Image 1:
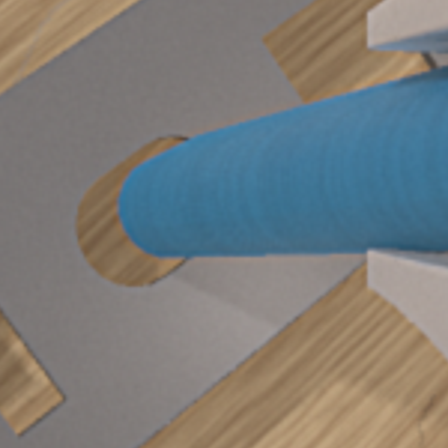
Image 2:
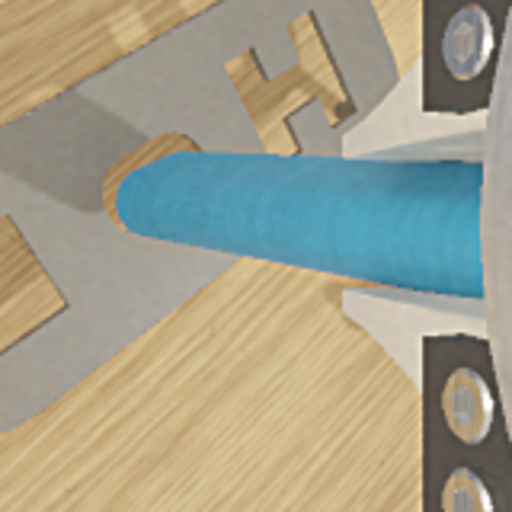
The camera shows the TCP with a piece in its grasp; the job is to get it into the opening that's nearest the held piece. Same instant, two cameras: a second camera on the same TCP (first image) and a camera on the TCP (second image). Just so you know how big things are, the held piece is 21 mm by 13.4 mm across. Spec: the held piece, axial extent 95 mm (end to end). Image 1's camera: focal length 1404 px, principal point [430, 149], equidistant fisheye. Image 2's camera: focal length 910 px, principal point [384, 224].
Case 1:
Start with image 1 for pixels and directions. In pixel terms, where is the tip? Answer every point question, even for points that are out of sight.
[191, 194]

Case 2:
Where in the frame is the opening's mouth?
[155, 210]

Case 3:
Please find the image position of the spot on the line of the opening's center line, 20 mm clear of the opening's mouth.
[201, 198]

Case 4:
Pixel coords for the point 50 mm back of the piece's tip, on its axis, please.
[344, 170]

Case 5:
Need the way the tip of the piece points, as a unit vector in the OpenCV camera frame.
[-0.46, 0.08, 0.88]

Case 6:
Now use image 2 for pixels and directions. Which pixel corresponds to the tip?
[164, 193]

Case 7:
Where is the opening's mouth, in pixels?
[156, 182]

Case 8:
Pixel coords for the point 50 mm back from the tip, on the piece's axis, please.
[316, 210]

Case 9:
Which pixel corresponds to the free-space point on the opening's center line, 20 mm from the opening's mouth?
[204, 191]

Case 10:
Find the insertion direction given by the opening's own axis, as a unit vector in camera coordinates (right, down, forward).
[-0.63, -0.12, 0.77]

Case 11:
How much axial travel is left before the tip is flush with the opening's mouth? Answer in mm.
8.7 mm

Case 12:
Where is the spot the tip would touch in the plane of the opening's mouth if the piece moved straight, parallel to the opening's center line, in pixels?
[145, 189]

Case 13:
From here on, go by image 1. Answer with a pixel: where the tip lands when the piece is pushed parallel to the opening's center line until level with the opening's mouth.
[171, 199]

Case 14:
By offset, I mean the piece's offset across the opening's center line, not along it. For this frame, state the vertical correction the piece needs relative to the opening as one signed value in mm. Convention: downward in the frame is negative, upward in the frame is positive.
-0.9 mm

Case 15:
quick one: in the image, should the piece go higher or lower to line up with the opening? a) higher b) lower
b

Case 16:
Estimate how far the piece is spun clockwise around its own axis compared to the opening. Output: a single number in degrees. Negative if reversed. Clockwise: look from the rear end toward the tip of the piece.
9

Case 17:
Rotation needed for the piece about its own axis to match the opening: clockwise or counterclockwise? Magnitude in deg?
Counterclockwise, 9°

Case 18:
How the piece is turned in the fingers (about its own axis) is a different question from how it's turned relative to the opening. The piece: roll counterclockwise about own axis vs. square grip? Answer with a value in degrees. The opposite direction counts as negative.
25

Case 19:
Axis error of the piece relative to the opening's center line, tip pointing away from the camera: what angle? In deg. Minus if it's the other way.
1

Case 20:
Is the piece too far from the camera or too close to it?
Too far from the camera, by 2.7 mm.

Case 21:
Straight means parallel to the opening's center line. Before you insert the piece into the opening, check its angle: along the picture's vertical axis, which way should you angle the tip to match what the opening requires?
Down

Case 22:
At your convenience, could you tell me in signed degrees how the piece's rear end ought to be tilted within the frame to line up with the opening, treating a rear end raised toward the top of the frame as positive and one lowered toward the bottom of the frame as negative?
+2°
